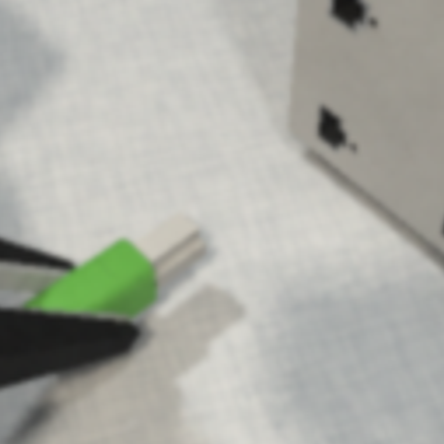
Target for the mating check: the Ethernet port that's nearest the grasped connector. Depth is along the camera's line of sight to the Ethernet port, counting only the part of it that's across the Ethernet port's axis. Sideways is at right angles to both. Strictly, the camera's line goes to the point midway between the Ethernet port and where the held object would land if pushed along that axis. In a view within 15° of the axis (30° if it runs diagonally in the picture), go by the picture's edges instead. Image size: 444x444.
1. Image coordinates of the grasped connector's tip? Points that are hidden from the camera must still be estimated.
[190, 234]

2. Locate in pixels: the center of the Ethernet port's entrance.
[329, 128]

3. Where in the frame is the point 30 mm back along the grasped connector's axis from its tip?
[87, 305]

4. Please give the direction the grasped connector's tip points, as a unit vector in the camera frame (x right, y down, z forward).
[0.74, -0.47, 0.49]

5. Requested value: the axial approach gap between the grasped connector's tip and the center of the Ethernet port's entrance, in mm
46.3 mm

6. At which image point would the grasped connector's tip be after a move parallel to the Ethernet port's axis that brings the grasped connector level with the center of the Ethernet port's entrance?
[329, 132]

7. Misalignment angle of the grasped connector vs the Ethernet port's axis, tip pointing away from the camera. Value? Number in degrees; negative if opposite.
1

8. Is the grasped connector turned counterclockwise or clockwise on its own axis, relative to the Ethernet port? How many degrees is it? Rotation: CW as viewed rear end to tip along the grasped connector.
Can't tell exactly from this view: somewhere between 19° clockwise and 14° counterclockwise. A closer look or another angle would help.
